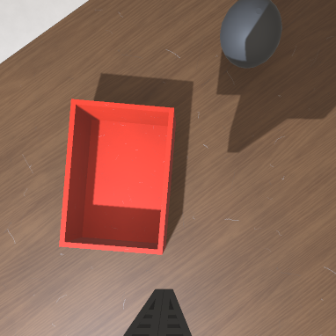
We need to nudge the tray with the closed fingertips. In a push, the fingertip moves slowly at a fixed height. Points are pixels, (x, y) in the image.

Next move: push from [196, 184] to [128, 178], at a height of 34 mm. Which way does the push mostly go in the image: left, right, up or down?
left

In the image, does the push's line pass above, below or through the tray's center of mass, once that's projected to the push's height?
Through it

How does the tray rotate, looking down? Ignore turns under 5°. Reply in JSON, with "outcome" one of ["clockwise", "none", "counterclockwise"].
{"outcome": "none"}
